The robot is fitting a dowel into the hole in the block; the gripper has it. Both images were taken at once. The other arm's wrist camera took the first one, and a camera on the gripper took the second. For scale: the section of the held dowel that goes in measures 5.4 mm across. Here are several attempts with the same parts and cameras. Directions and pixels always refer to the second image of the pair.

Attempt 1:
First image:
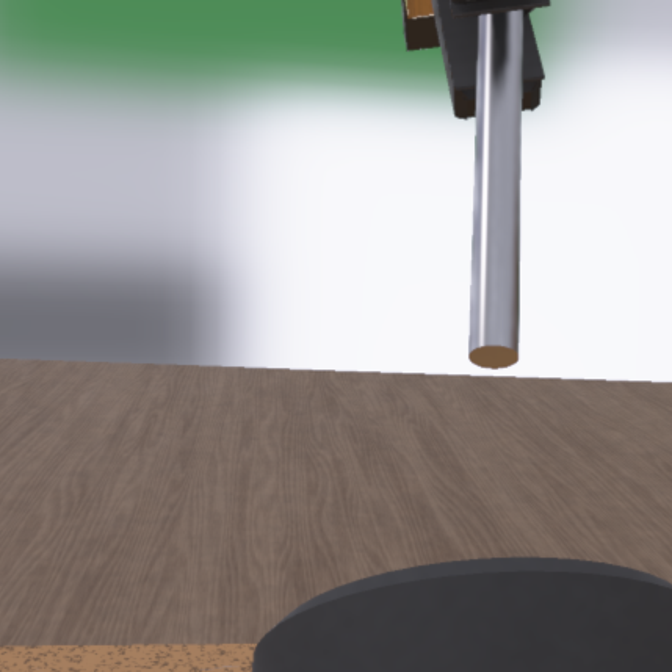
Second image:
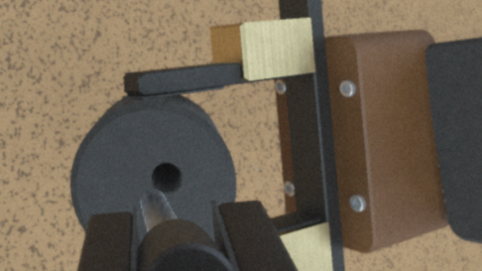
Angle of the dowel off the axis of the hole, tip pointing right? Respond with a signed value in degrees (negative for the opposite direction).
-5
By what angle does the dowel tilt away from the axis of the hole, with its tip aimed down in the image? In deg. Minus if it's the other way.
6
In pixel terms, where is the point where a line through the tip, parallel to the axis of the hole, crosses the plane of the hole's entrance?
[155, 173]

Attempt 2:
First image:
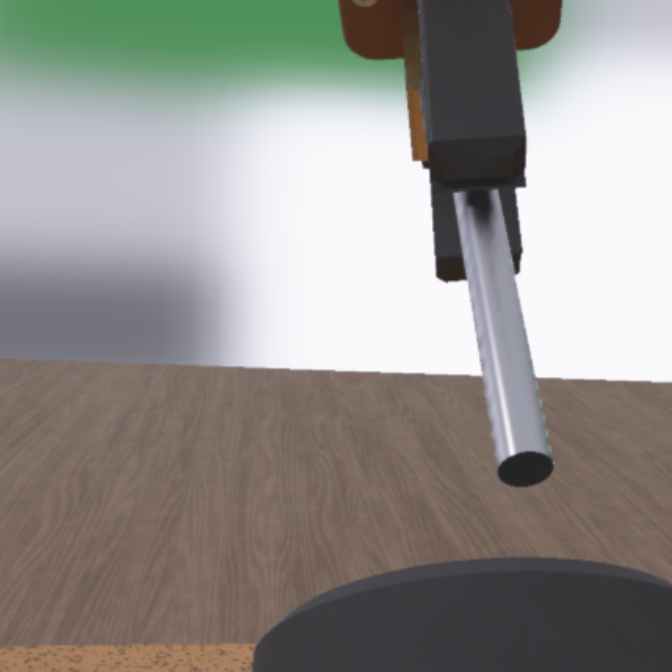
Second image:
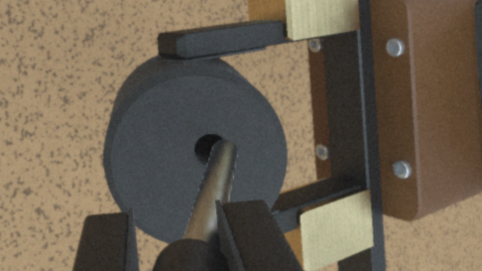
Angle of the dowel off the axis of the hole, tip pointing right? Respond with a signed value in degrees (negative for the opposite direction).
11
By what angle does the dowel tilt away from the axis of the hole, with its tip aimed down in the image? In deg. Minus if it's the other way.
-3
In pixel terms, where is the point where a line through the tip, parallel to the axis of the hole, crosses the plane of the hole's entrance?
[216, 135]
